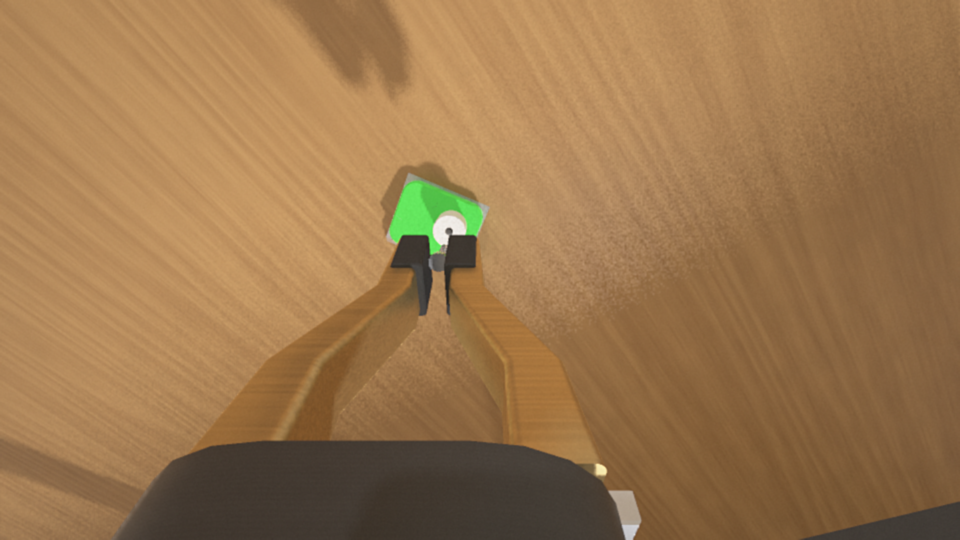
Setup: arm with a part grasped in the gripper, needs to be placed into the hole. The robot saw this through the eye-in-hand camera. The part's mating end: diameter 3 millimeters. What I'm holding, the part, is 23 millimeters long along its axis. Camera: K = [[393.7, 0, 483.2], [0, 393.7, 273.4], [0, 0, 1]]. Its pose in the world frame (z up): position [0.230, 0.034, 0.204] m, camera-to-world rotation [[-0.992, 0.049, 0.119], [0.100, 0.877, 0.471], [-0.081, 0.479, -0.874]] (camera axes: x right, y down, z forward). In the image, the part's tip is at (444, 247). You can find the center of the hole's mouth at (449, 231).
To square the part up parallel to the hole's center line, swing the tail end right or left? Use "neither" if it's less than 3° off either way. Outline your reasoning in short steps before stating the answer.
Leading end at (444, 247)
20 mm back along its center line: (439, 260)
If it were straight, that would be at (439, 260)
The difference has a component of 0.1 px right
At about 2.75 px/mm, that's 0.1 / 2.75 = 0.0 mm
Its tail end leans asin(0.0 / 20) = 0° that way
So: neither
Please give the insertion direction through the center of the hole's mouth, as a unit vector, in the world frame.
[0.10, 0.18, -0.98]
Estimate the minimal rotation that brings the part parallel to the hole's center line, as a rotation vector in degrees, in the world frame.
[0, 0, 0]
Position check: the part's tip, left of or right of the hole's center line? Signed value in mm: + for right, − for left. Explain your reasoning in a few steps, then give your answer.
Leading end at (444, 247), hole at (449, 231)
Gap along the axis ≈ 33.1 mm
Pushed straight in, it lands at (450, 231)
Its miss has a component of 1.9 px right
Scale that way ≈ 2.03 px/mm
Offset = 1.9 / 2.03 = 0.9 mm
So: 0.9
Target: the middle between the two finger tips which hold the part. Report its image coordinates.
(440, 259)
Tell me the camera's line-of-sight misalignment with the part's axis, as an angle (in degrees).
15
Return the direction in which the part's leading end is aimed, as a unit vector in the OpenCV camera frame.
[0.00, -0.31, 0.95]
